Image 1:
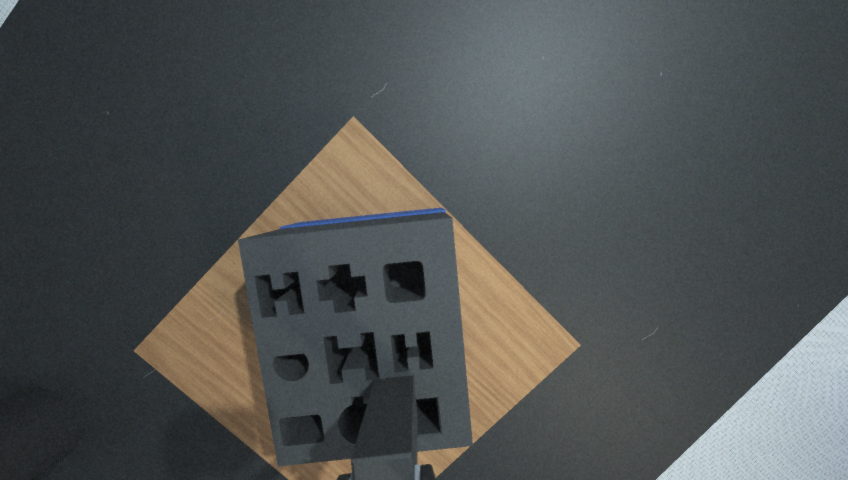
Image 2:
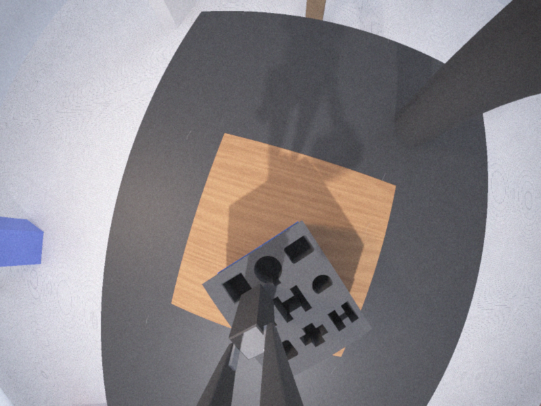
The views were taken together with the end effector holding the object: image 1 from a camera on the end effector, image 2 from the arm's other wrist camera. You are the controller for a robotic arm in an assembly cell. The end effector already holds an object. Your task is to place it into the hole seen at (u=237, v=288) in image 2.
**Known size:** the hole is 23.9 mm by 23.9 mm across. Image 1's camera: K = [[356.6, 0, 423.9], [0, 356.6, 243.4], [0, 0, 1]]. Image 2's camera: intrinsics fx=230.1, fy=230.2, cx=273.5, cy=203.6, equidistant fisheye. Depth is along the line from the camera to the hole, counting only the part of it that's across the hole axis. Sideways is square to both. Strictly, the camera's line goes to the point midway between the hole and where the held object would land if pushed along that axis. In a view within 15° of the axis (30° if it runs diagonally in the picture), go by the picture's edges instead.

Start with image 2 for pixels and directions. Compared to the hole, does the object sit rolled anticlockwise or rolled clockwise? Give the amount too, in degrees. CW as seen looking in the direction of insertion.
0 deg

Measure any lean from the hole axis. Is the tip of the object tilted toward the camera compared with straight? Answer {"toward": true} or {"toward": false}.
{"toward": true}

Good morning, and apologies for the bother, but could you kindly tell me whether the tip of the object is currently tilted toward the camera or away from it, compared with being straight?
Toward

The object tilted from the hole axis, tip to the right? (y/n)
No

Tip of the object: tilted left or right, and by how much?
Left by 6°

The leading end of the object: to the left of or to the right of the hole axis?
Right

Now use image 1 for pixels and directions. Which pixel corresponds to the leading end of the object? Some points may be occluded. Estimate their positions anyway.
(396, 395)

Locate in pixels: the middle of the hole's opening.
(419, 418)

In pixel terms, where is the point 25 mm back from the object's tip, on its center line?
(393, 415)

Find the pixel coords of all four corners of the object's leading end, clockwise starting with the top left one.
(377, 380), (411, 376), (415, 410), (380, 414)

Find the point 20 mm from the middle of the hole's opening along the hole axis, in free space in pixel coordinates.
(419, 440)

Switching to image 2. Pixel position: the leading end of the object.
(257, 297)

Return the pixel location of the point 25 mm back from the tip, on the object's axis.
(256, 308)

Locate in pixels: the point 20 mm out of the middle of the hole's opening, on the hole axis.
(233, 293)

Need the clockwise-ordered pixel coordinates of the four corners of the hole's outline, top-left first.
(222, 284), (240, 272), (254, 292), (234, 303)

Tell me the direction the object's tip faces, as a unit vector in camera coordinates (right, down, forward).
[-0.02, 0.00, 1.00]

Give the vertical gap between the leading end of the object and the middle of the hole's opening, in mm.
3.1

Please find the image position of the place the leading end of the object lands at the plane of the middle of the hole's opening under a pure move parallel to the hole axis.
(257, 297)

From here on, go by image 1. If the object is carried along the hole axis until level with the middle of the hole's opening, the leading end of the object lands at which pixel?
(396, 392)

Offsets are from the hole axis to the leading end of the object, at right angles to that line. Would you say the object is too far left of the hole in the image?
Yes

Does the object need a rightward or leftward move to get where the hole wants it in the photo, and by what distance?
Rightward, 14.9 mm

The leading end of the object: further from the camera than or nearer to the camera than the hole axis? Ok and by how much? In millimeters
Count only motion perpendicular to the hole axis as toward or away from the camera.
16.4 mm nearer

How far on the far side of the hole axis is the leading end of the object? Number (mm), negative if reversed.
-16.4
